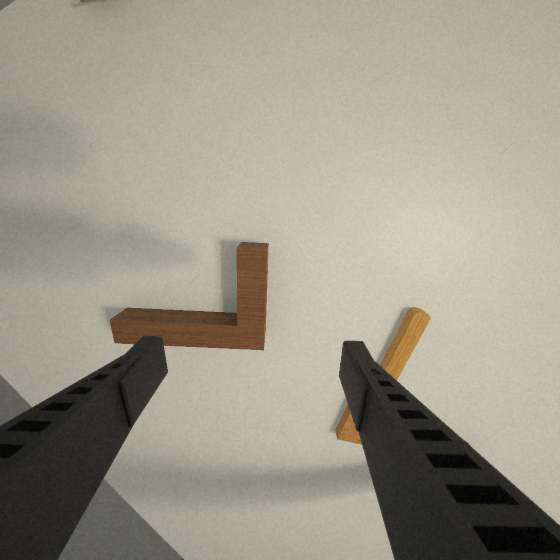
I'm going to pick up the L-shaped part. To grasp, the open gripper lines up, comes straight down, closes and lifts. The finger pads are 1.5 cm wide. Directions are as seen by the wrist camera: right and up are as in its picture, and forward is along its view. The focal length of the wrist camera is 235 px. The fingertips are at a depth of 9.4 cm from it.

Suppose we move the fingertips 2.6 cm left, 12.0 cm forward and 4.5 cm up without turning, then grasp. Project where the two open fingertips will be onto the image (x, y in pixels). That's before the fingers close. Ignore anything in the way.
(201, 263) and (277, 265)

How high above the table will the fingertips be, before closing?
1.7 cm

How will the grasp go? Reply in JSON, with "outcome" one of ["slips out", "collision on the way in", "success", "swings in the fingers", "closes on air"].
{"outcome": "success"}
